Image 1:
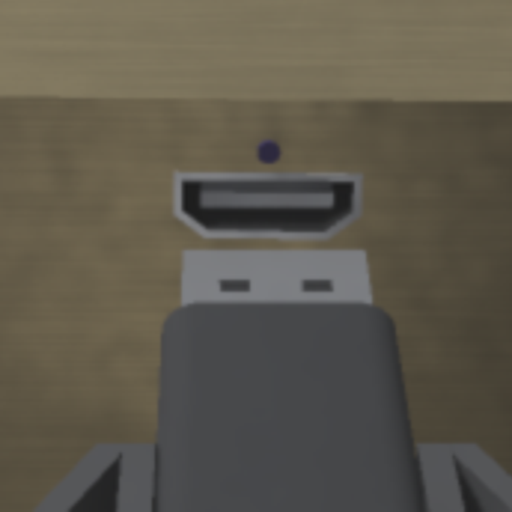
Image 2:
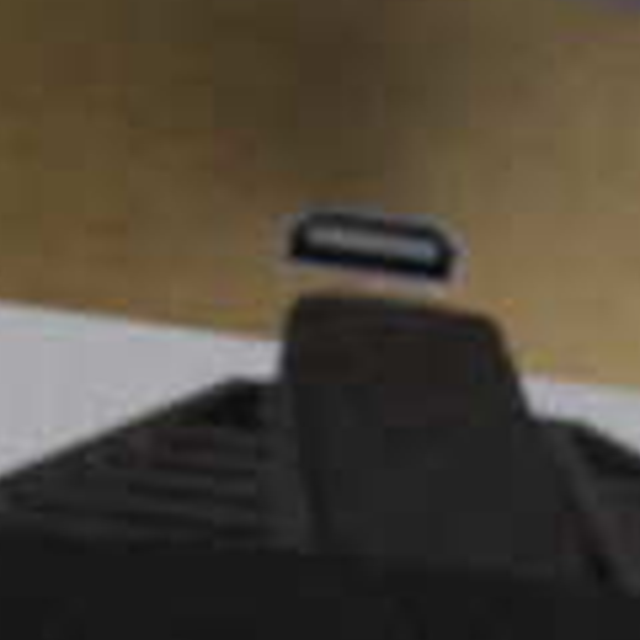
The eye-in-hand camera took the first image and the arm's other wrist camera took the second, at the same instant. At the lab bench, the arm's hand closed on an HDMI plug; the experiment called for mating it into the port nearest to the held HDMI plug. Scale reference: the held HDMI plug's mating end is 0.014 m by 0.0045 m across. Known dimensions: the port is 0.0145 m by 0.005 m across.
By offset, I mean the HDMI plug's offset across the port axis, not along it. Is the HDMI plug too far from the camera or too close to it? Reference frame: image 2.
Too far from the camera, by 1.9 mm.

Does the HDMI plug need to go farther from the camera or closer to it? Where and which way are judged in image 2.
Closer to the camera, by 1.9 mm.

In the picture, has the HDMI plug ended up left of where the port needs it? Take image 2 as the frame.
Yes
